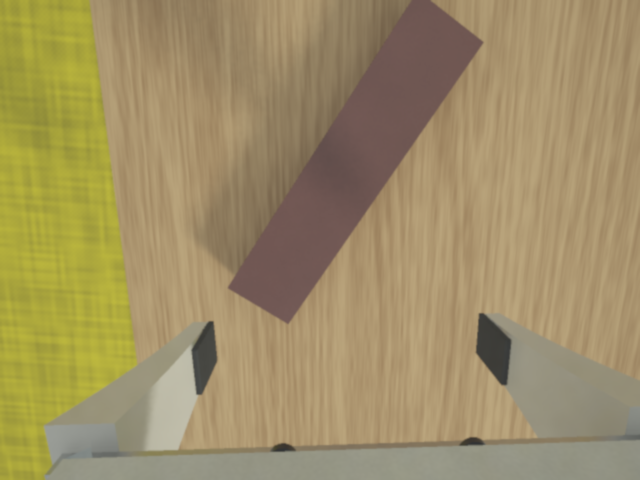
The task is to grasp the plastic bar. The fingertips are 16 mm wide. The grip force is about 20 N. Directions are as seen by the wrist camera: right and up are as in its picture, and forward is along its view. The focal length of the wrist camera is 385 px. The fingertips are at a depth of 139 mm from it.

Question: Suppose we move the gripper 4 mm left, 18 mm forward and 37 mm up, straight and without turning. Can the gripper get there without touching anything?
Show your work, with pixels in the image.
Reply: Path of the gripper's tip: (346, 336) to (333, 235)
Height above the table: 53 mm to 28 mm
Nothing is in the way.
Answer: Yes

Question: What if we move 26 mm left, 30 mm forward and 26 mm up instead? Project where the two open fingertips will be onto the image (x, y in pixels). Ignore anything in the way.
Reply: (175, 263) and (389, 257)

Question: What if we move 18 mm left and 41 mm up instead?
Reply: (165, 226) and (426, 219)

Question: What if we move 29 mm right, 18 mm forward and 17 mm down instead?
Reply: (298, 370) and (528, 363)

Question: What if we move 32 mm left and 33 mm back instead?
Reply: (67, 372) and (410, 361)
